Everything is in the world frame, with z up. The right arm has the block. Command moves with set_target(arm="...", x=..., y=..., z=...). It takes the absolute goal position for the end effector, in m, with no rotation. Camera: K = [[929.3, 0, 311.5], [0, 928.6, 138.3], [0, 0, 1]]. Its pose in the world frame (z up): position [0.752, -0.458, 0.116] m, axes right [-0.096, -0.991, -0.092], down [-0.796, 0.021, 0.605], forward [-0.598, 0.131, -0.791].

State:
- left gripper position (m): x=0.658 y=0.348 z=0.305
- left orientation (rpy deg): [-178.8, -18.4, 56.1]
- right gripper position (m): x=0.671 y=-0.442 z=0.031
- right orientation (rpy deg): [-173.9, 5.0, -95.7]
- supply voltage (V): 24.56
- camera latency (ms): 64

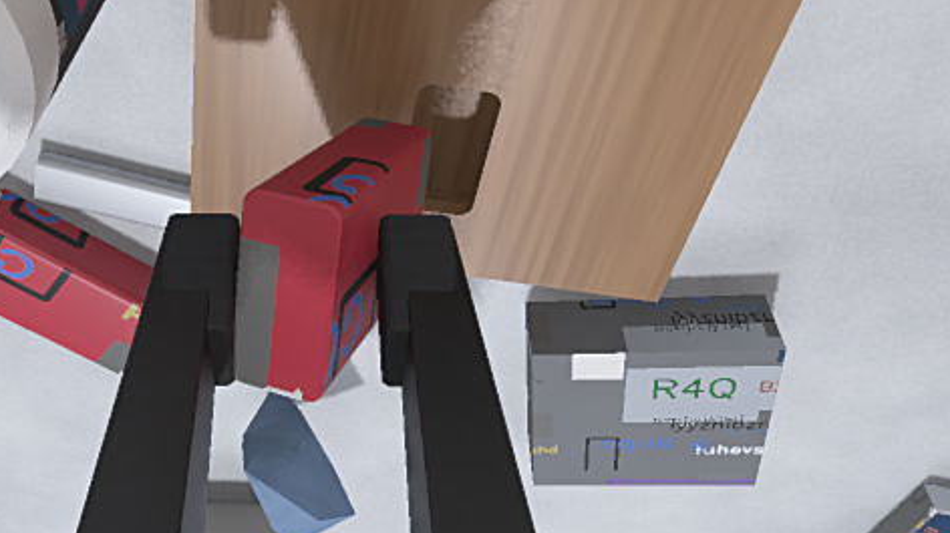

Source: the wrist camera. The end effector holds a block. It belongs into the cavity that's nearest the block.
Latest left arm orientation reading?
[-178.8, -18.4, 56.1]

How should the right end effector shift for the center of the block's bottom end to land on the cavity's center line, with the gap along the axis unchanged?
set_target(arm="right", x=0.673, y=-0.451, z=0.031)

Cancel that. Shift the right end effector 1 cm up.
set_target(arm="right", x=0.671, y=-0.442, z=0.041)
